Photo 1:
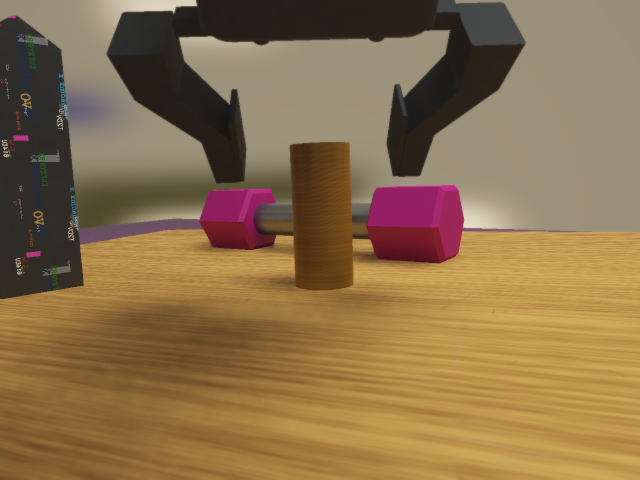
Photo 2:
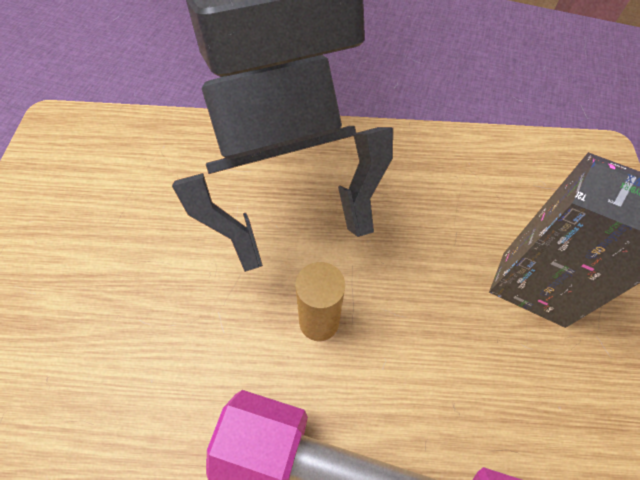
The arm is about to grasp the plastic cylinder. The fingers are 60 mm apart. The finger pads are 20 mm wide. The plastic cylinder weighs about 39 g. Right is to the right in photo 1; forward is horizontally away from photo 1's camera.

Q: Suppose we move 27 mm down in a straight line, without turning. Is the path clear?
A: Yes.
